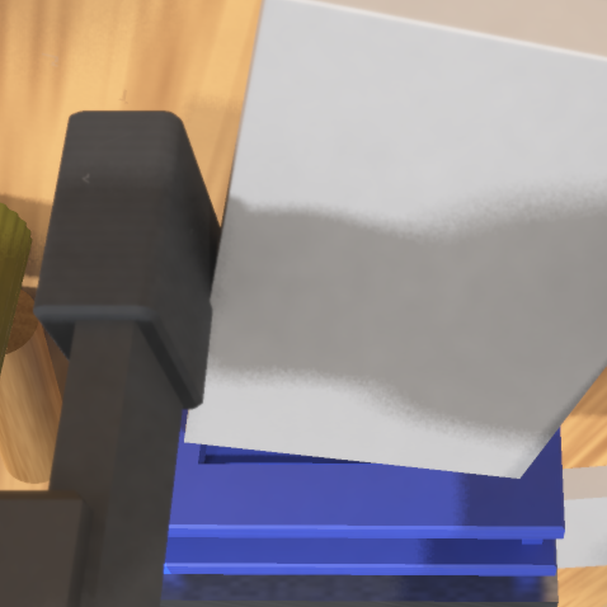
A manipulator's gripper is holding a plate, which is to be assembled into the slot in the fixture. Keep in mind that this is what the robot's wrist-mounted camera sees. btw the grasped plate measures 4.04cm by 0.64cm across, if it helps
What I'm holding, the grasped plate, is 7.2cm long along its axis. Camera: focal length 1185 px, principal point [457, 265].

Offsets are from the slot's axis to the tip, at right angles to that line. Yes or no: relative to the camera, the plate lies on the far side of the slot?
No
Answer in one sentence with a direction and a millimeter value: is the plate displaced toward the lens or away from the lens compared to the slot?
It is displaced 9 mm toward the lens.
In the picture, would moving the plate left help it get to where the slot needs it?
Yes
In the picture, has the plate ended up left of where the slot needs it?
No
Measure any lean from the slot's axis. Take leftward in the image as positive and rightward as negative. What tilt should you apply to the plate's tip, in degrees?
-15.1°
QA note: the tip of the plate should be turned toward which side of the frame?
Right
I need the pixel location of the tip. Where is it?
[357, 437]
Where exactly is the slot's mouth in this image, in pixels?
[348, 441]
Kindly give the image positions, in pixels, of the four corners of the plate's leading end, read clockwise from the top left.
[190, 393], [517, 431], [519, 479], [183, 442]
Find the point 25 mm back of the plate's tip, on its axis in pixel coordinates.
[405, 334]
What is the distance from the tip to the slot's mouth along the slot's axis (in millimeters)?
20 mm
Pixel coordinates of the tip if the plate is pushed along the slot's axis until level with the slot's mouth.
[368, 499]
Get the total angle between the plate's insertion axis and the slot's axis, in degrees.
15.2°
